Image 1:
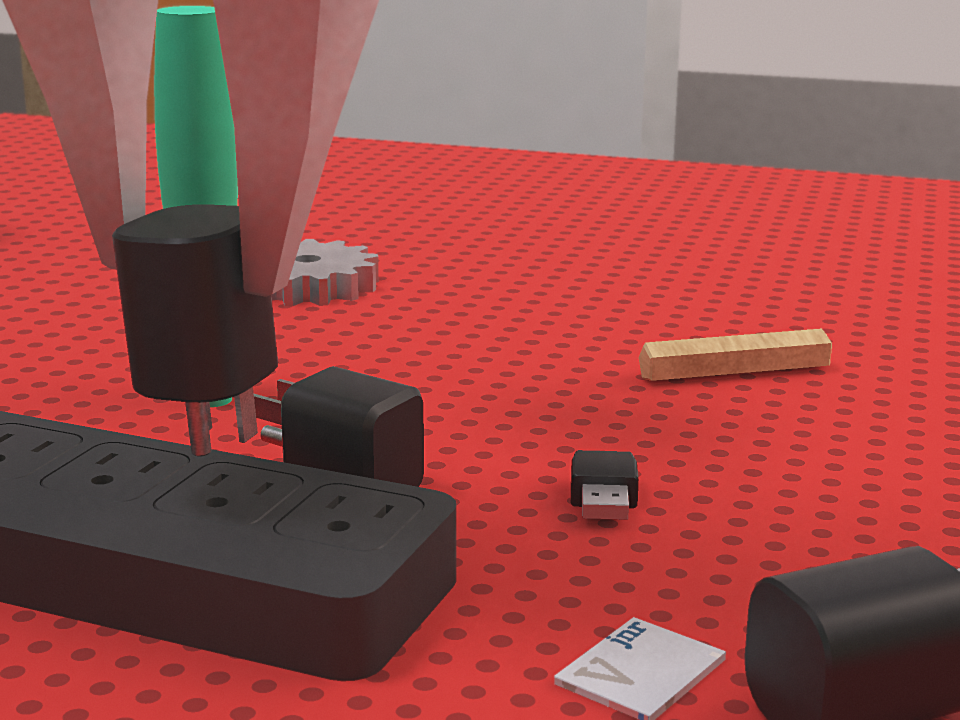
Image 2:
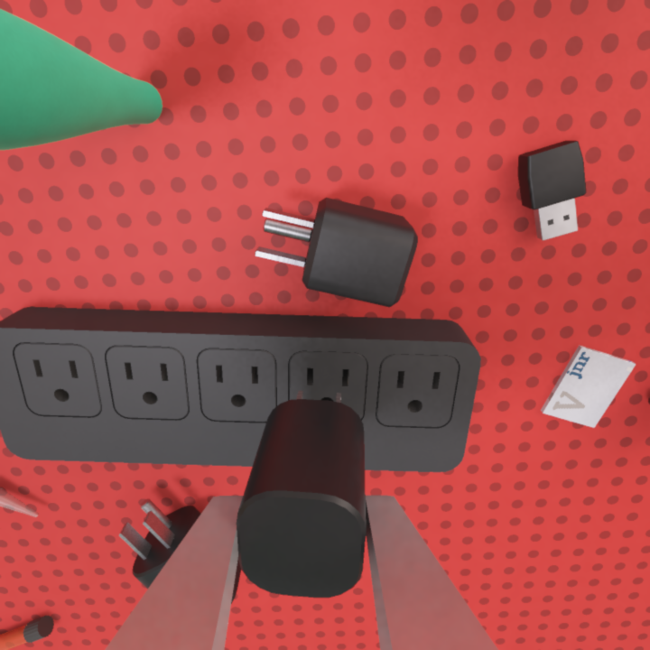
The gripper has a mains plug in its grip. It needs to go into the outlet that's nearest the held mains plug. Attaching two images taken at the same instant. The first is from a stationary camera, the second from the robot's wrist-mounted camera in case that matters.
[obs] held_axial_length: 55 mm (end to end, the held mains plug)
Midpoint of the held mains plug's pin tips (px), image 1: (214,444)
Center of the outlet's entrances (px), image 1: (229,492)
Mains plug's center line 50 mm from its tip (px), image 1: (190,241)
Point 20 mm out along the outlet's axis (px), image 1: (225,415)
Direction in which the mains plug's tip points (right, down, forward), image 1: [0.05, 0.94, 0.33]
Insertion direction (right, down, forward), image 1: [-0.01, 0.94, 0.35]
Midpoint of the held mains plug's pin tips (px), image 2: (319,412)
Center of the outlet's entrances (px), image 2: (327,389)
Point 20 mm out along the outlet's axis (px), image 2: (327,422)
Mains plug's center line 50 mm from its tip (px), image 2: (302,533)
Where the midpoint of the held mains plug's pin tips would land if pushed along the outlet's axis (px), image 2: (319,392)
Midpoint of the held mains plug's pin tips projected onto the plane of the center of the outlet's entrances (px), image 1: (217,492)
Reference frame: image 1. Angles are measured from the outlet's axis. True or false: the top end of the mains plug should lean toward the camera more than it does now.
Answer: True
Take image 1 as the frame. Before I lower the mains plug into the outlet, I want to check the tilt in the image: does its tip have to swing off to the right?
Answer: No
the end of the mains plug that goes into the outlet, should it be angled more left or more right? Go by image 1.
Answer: left
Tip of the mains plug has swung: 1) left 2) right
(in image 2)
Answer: 2
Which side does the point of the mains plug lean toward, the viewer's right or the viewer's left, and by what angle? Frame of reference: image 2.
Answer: The viewer's right, 4°
